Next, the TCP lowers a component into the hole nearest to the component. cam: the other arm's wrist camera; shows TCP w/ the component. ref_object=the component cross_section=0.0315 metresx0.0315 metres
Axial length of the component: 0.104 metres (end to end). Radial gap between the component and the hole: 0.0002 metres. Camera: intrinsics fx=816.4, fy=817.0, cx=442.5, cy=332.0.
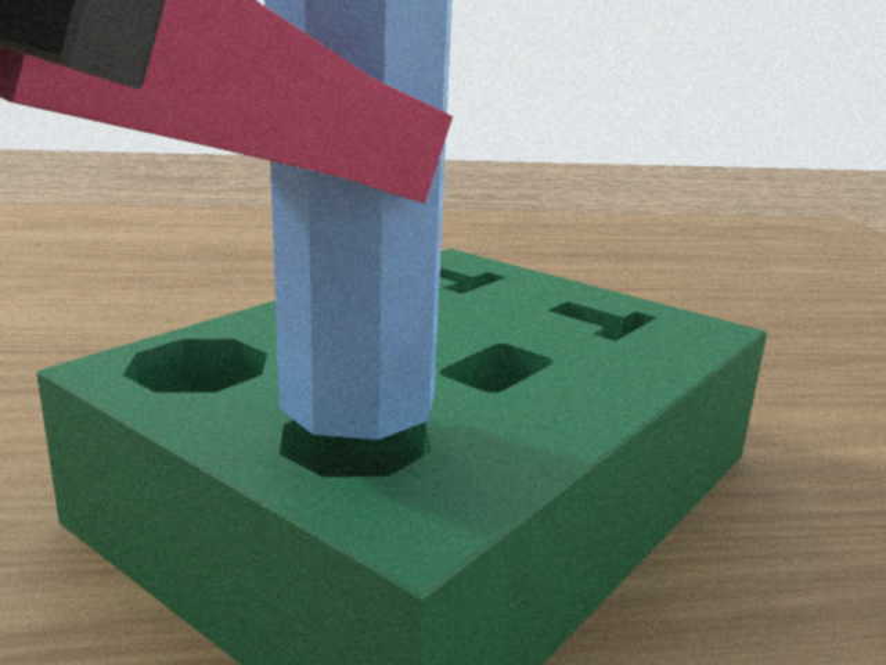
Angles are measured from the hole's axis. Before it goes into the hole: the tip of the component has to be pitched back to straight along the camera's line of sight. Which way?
Toward the lens
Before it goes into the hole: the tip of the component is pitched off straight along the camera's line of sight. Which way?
Away from the lens
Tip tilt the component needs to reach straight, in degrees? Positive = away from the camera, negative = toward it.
-2°
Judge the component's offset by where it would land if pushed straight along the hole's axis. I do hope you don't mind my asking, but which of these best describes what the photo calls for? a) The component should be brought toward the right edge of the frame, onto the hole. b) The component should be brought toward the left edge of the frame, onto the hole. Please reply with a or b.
b
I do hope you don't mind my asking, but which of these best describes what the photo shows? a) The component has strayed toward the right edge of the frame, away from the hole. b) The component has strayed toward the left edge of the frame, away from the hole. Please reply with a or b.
a
